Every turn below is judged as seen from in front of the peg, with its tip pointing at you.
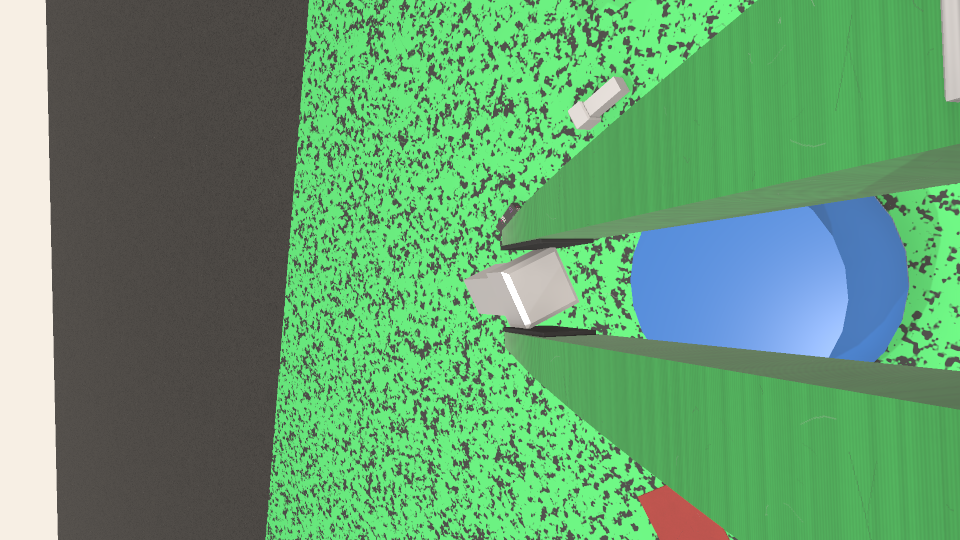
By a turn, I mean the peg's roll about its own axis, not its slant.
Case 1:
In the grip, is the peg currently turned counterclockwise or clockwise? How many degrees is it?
24° clockwise
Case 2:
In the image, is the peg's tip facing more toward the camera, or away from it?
Away
